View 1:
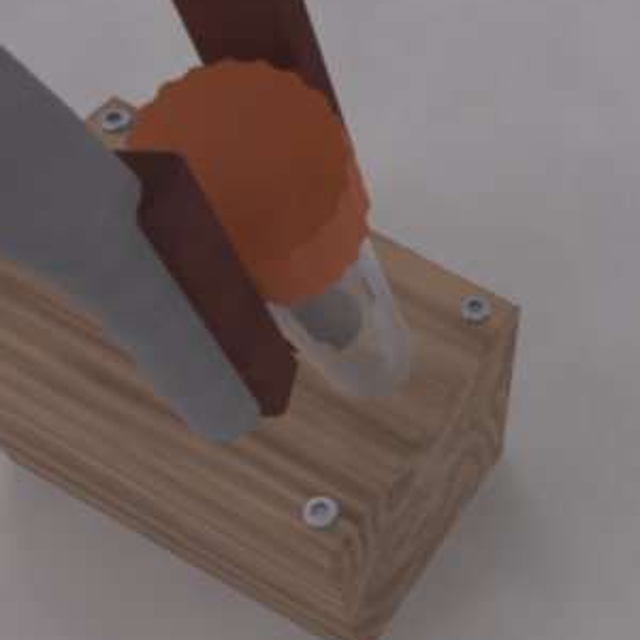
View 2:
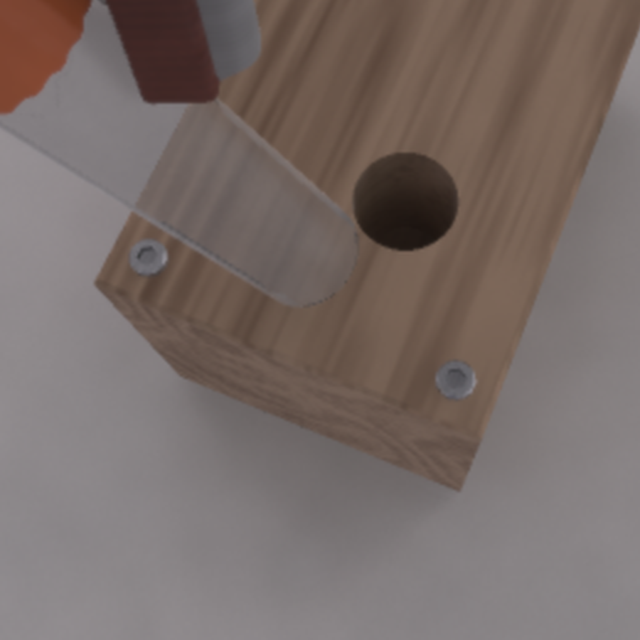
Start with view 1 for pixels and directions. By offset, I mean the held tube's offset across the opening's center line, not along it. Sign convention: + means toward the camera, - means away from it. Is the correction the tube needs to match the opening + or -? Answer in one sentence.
The correction is -.

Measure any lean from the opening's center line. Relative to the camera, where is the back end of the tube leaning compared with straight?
Toward the camera

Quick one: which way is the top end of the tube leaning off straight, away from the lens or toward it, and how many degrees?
Toward the lens, 19°

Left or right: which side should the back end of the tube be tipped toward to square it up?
Right

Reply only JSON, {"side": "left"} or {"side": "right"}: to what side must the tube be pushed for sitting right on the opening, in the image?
{"side": "left"}

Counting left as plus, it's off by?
-6.3 mm

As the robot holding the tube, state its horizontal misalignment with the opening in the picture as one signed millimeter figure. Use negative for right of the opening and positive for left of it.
-6.3 mm
